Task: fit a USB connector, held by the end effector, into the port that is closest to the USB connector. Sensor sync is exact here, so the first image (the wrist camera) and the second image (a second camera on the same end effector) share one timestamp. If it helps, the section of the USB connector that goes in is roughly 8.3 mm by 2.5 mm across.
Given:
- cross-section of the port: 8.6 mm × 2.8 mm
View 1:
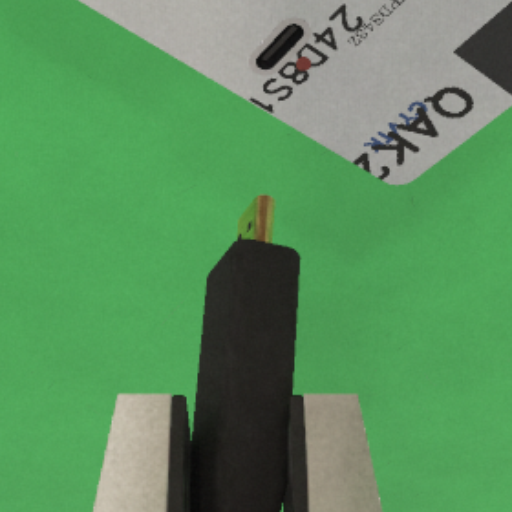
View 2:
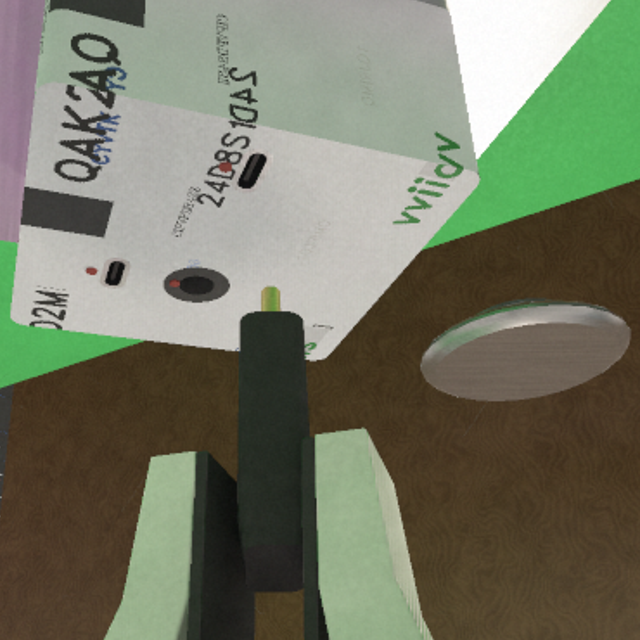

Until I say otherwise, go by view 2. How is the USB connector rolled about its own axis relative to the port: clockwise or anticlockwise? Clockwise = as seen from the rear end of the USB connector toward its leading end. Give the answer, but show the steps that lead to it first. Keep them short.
Across its leading end, its midline runs from (261, 307) to (279, 307)
Matched to the port, that would run from (261, 305) to (279, 309)
So it's rolled about 18° anticlockwise
Answer: anticlockwise
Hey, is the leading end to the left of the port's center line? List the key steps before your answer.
Leading end at (270, 307), port at (251, 171)
Gap along the axis ≈ 26.1 mm
Pushed straight in, it lands at (264, 154)
Its miss has a component of 13.2 px to the right
Scale that way ≈ 6.64 px/mm
Offset = 13.2 / 6.64 = 2.0 mm
Answer: no
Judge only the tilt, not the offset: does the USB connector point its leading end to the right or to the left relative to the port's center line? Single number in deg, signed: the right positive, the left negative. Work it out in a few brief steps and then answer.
Leading end at (270, 307)
30 mm back along its center line: (274, 496)
If it were straight, that would be at (279, 524)
The difference has a component of 4.2 px to the left
At about 8.64 px/mm, that's 4.2 / 8.64 = 0.5 mm
Its rear end leans asin(0.5 / 30) = 1° that way, so its leading end points to the right
Answer: 1
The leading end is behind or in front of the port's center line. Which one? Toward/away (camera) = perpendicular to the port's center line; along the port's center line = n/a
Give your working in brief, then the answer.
View 2: leading end at (270, 307), port at (251, 171)
View 1: leading end at (256, 209), port at (279, 47)
Let g be the gap along the axis, d the offset away from view 2's camera, and s the offset to the right in view 2
s ≈ 2.0 mm
In view 2 it looks 17.9 mm out along the axis: 0.78 g + 0.63 d - 0.01 s = 17.9
In view 1 it looks 18.2 mm out along the axis: 0.62 g - 0.74 d - 0.28 s = 18.2
Solving: g = 25.9 mm, d = -3.6 mm
Answer: in front
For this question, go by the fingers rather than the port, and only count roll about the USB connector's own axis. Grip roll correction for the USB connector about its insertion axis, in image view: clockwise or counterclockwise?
counterclockwise
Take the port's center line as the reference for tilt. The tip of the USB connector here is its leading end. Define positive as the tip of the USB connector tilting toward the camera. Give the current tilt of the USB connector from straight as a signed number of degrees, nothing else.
-15
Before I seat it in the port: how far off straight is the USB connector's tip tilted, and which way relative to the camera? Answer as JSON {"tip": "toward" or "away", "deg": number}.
{"tip": "away", "deg": 15}
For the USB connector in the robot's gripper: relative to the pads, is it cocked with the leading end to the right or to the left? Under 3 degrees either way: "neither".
left
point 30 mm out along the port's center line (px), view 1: (283, 218)
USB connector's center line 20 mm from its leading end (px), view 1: (244, 370)
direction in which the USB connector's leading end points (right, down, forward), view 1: [0.08, -0.94, 0.33]
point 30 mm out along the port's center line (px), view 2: (257, 346)
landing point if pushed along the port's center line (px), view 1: (256, 65)
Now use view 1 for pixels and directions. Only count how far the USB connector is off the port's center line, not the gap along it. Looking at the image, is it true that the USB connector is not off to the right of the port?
Yes
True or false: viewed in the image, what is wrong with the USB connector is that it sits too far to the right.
False
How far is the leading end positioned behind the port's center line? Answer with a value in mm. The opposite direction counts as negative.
2.8
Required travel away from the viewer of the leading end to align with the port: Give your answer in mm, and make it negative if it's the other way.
-2.8
